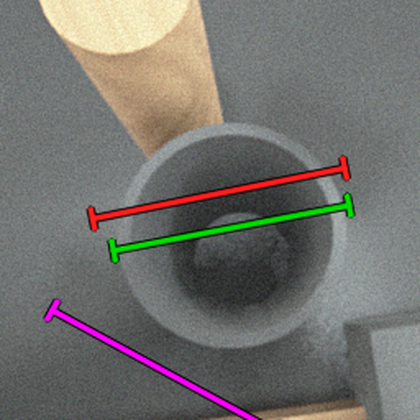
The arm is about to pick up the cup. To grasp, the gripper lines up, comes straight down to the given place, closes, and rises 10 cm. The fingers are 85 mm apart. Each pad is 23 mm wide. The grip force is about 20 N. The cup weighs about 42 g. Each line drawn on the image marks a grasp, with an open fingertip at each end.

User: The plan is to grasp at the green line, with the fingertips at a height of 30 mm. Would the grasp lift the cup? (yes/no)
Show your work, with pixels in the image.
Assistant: Open fingertips: (113, 250) and (348, 205)
Way in: clear.
The fingers overlap it by 42 mm from their tips.
Width at the pads: 63 mm
Once gripped, the pads press on it head-on.
Weight: about 42 g
Center of mass: (238, 249), 9 mm horizontally from the middle of where it's gripped
The pads can hold that.
Answer: yes
